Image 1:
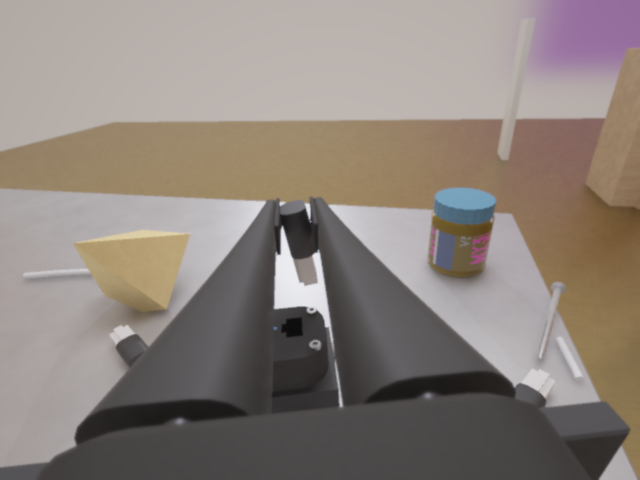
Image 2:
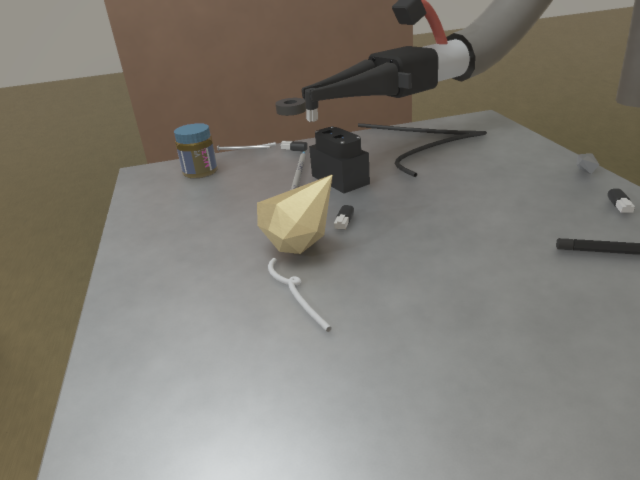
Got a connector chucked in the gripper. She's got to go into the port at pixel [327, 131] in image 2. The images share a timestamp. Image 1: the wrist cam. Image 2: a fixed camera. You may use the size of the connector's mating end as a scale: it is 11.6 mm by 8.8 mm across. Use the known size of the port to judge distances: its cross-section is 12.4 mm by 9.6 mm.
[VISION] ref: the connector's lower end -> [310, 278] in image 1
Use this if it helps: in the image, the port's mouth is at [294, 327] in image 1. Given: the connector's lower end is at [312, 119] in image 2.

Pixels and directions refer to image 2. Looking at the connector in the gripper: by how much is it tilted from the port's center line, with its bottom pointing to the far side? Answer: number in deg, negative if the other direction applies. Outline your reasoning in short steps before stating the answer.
If it were straight, the connector would be seen about 73° from end-on
It's seen about 65° from end-on
Its top leans 73 - 65 = 8° to the near side, so its bottom points to the far side
Answer: +8

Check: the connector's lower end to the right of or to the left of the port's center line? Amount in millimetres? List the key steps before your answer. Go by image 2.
Bottom at [312, 119], port at [327, 131]
Gap along the axis ≈ 16.2 mm
Pushed straight in, it lands at [313, 132]
Its miss has a component of 13.7 px left
Scale that way ≈ 0.83 px/mm
Offset = 13.7 / 0.83 = 16.5 mm
Answer: 16.5 mm left

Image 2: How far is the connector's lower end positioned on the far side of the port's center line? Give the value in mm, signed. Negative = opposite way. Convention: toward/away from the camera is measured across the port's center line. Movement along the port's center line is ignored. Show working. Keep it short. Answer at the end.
Image 2: bottom at [312, 119], port at [327, 131]
Image 1: bottom at [310, 278], port at [294, 327]
Let g be the gap along the axis, d the offset away from image 2's camera, and s the offset to the right in image 2
s ≈ -16.6 mm
In image 2 it looks 15.5 mm out along the axis: 0.95 g + 0.32 d = 15.5
In image 1 it looks 10.4 mm across the axis (right is positive): 0.81 d - 0.59 s = 10.4
Solving: g = 16.1 mm, d = 0.7 mm
Answer: +0.7

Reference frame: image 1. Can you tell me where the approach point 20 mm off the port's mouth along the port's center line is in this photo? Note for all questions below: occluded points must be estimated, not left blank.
[289, 291]

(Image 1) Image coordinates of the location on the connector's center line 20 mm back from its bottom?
[301, 241]

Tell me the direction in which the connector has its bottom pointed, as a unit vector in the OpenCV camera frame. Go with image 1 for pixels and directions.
[0.19, 0.87, 0.46]

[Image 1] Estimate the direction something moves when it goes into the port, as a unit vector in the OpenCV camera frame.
[0.05, 0.88, 0.48]

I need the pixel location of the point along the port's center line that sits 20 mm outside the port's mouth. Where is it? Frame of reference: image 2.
[326, 115]

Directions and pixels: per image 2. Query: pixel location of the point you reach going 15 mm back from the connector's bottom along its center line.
[311, 107]

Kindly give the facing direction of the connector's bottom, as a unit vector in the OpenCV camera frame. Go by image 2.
[0.02, 0.79, 0.61]

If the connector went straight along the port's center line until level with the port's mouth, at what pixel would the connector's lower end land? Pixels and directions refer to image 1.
[313, 305]
